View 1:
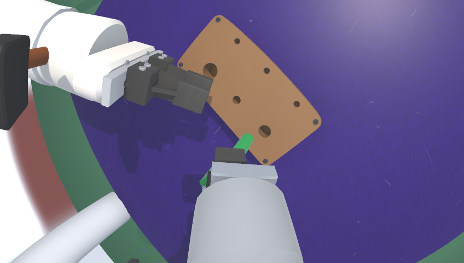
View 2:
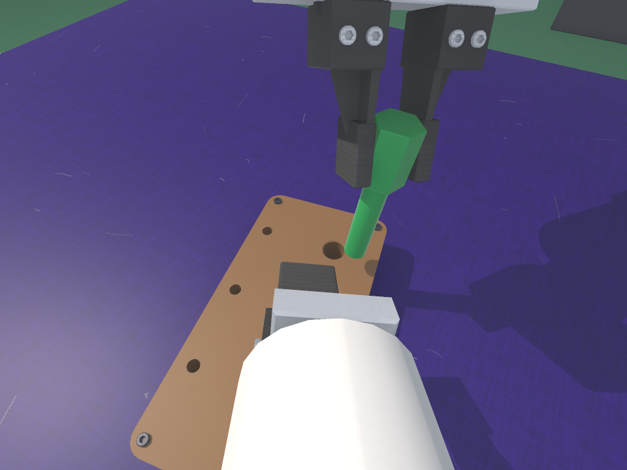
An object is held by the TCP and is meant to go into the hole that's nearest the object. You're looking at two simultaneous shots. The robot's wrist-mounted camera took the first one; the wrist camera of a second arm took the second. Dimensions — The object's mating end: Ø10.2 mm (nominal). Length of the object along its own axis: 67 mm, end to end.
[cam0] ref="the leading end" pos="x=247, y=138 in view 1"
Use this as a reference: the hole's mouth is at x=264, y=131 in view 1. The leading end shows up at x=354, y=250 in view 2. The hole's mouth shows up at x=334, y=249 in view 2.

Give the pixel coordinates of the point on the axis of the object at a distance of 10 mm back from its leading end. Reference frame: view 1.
x=244, y=143

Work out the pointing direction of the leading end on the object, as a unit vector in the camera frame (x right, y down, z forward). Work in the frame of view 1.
[0.35, -0.39, 0.86]

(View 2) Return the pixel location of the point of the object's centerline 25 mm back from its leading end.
x=367, y=212

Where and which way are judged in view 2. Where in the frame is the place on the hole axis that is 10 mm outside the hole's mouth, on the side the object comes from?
x=335, y=238

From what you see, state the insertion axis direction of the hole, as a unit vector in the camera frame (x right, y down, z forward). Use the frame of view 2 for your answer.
[0.00, 0.61, 0.79]

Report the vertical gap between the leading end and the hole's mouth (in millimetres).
12.5

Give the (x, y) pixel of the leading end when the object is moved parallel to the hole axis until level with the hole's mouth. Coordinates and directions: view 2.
x=352, y=264

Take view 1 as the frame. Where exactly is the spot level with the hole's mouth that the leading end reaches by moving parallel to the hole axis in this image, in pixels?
x=251, y=134

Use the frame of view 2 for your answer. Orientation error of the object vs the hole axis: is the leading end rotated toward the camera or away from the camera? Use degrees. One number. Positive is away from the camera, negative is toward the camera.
-5

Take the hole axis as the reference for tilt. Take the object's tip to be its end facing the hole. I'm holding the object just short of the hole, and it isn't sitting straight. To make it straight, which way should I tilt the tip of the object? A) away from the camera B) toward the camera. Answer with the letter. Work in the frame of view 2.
A

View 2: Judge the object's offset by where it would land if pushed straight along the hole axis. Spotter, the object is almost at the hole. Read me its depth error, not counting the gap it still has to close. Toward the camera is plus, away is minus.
+7.4 mm

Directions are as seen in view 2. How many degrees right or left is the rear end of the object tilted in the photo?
7° right.

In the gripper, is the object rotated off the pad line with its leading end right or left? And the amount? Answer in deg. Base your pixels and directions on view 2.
0°

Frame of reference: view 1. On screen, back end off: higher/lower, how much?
Lower, 8°

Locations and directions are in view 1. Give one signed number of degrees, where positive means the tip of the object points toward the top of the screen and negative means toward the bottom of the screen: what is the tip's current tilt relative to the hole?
8
